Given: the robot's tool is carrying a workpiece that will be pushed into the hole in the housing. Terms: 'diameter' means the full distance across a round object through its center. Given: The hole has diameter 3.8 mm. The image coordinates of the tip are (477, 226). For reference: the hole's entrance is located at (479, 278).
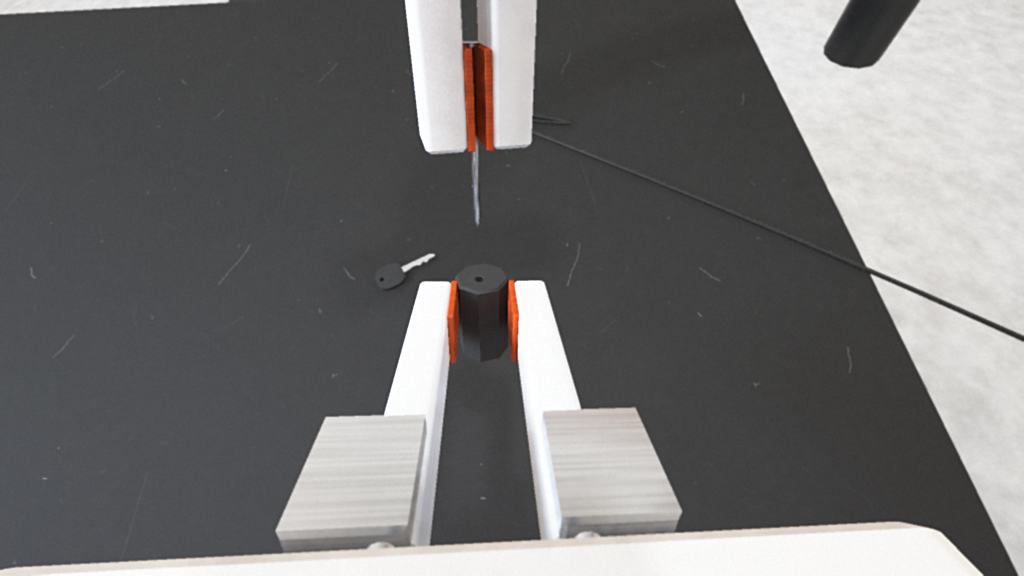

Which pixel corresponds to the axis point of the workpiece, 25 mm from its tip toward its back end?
(474, 160)
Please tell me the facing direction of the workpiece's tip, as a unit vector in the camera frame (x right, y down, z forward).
[-0.01, 0.82, 0.58]
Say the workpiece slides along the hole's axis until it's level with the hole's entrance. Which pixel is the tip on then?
(479, 278)
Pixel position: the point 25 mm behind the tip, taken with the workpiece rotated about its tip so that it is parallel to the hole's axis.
(474, 160)
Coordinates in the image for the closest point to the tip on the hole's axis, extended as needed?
(477, 226)
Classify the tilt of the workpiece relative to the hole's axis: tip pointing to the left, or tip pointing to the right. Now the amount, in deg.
0 degrees
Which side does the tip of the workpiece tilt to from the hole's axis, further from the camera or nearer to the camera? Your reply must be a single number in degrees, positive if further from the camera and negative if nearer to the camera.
0
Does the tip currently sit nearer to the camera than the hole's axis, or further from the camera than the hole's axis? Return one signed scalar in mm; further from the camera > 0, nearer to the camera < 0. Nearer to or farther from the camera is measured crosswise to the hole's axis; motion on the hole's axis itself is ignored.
0.0
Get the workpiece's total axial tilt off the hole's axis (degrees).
0 degrees
